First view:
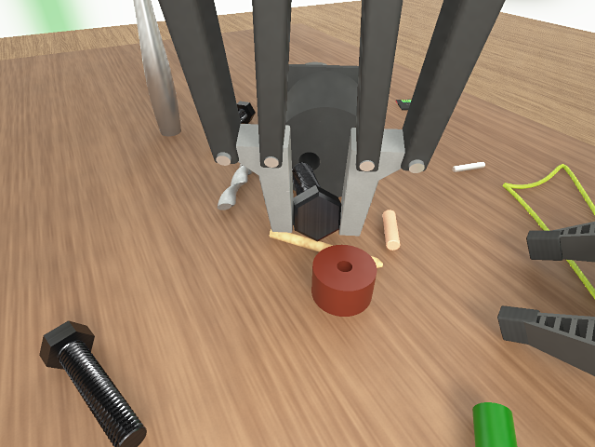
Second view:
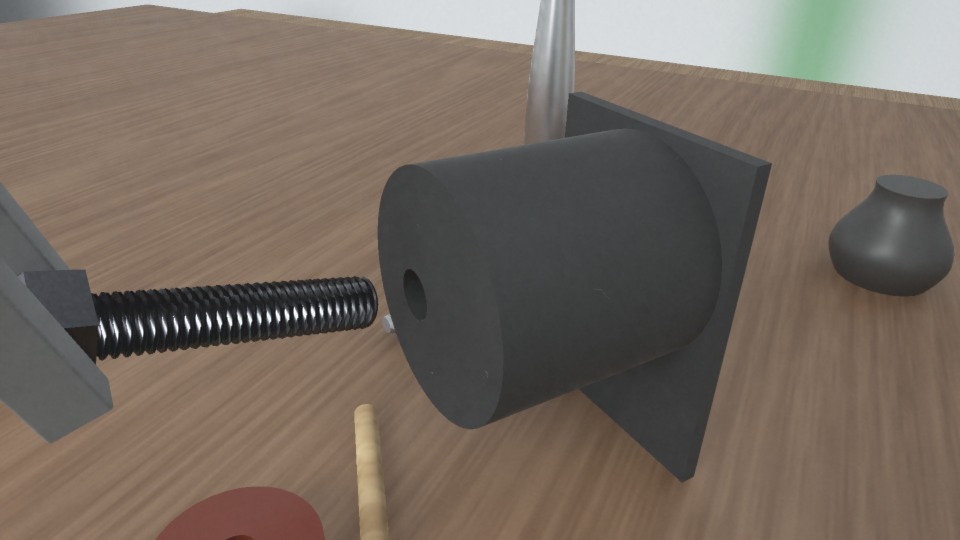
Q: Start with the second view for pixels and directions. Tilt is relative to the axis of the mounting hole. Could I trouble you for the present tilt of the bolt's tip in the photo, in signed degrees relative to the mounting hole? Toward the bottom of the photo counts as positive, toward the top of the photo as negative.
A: +8°
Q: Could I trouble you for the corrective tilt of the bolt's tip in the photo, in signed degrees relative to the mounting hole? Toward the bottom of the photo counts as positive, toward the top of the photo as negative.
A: -8°
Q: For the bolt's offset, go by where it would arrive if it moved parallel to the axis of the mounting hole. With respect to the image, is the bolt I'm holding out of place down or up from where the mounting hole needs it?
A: up
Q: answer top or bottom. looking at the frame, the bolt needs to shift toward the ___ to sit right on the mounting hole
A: bottom
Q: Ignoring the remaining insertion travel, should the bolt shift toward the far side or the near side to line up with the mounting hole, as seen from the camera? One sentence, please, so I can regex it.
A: It should shift toward the near side.
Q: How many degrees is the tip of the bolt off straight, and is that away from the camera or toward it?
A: 16°, away from the camera
